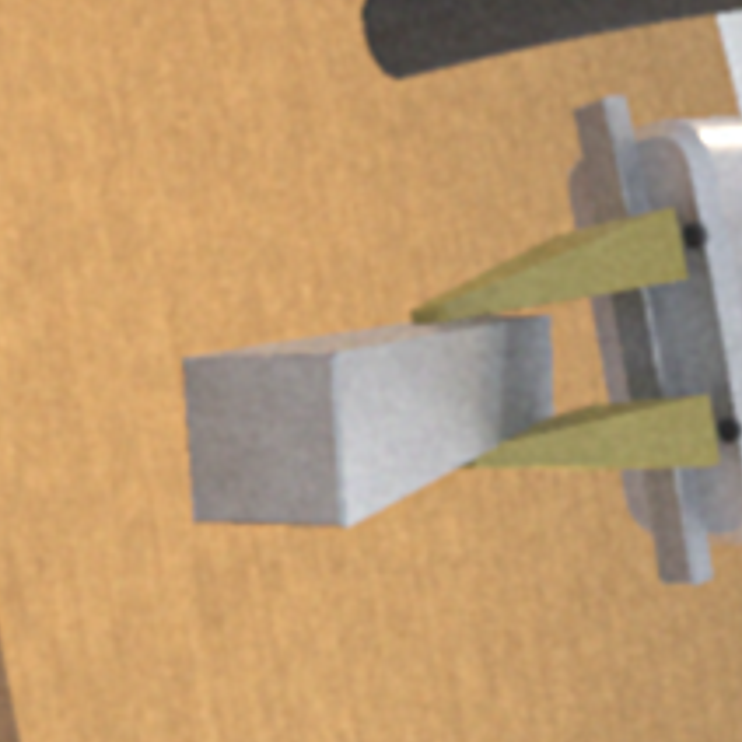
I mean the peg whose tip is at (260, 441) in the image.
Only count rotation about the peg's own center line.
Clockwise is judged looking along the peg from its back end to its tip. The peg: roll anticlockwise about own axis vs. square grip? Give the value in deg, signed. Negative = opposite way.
9
